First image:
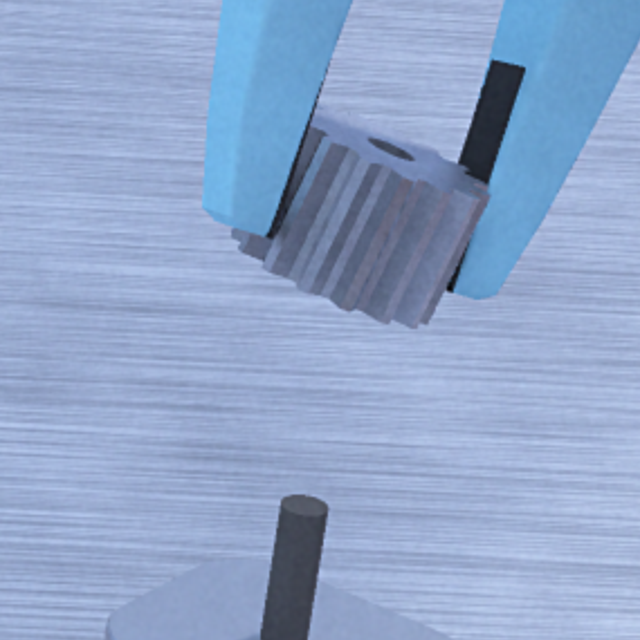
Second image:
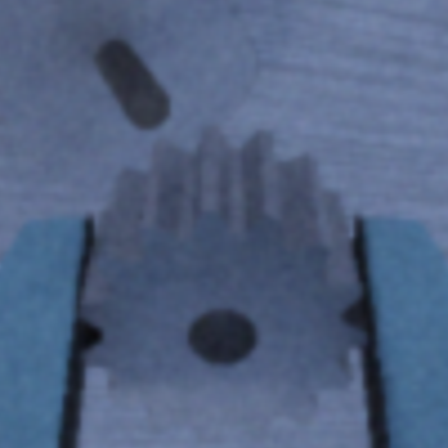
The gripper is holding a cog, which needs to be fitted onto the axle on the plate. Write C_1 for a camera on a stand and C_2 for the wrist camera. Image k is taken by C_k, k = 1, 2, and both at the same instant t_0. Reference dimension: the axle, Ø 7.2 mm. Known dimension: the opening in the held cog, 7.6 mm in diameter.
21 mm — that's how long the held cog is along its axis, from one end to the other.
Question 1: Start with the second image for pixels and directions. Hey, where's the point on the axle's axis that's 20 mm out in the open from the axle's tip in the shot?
(185, 163)
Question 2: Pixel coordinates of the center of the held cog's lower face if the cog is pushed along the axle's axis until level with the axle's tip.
(150, 127)
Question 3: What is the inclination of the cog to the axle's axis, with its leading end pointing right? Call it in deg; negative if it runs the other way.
18
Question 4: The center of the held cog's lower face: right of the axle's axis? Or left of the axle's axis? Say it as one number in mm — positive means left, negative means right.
-0.1
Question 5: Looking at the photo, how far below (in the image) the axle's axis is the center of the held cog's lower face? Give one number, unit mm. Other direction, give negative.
3.2
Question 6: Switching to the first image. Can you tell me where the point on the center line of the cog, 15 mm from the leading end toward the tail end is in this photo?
(373, 186)
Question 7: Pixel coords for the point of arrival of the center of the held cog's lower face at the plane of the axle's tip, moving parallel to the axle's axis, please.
(295, 495)
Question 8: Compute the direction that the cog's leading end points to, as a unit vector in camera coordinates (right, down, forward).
[-0.37, 0.88, 0.30]
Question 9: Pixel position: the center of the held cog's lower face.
(329, 277)
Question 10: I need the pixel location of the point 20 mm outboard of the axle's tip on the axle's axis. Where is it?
(323, 384)
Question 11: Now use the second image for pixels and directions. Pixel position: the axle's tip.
(148, 108)
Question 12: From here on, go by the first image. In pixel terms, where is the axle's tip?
(304, 505)
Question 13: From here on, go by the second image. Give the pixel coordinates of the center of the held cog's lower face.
(223, 239)
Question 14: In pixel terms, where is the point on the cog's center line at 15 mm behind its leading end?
(222, 306)
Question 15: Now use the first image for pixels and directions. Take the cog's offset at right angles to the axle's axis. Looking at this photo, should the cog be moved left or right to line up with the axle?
It should be moved right.
